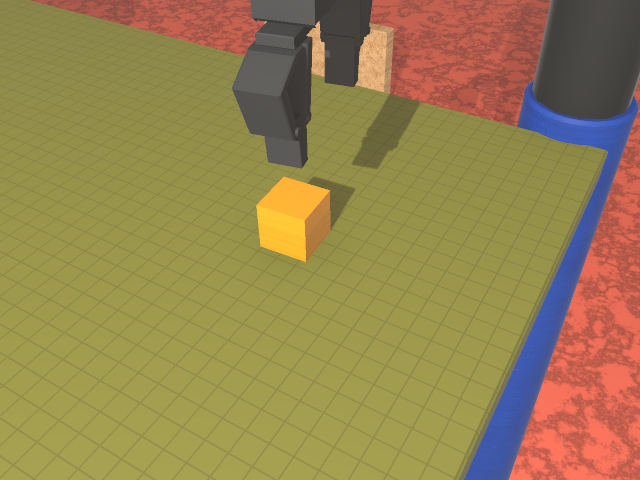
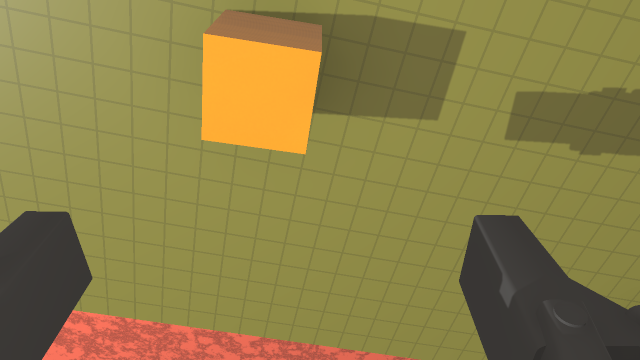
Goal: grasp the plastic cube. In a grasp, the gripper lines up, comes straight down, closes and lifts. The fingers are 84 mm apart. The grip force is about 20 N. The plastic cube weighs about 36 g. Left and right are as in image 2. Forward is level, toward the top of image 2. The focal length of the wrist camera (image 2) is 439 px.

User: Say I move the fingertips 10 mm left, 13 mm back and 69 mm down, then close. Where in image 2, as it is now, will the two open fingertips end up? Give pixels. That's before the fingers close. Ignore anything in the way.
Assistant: (151, 150) and (379, 152)

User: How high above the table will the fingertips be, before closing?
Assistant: 20 mm

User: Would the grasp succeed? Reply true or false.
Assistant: false

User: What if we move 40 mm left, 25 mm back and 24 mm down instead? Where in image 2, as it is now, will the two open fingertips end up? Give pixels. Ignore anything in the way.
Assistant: (9, 257) and (293, 259)

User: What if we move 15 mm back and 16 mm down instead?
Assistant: (125, 249) and (439, 252)

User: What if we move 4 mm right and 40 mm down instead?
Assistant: (158, 158) and (442, 160)

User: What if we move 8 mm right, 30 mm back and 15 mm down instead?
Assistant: (164, 293) and (461, 296)

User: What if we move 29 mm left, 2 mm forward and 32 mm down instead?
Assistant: (31, 165) and (332, 168)

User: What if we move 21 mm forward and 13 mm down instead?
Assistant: (81, 132) and (466, 135)
